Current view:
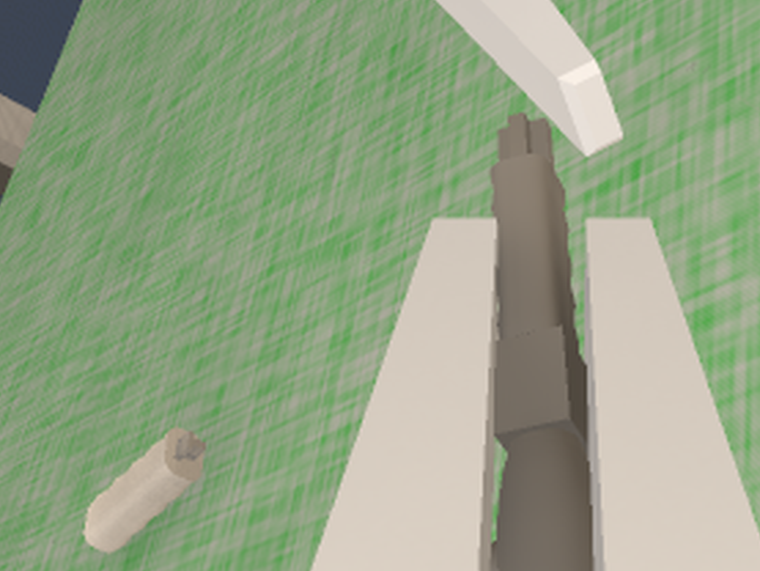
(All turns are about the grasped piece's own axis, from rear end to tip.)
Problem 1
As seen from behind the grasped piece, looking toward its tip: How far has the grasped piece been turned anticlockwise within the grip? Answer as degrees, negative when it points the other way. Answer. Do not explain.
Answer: 18

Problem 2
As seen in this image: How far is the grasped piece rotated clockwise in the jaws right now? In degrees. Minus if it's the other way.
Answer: -18

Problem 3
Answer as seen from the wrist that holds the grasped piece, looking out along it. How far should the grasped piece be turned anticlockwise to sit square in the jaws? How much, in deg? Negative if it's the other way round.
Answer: -18

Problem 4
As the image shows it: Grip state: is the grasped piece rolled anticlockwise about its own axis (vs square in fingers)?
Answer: yes
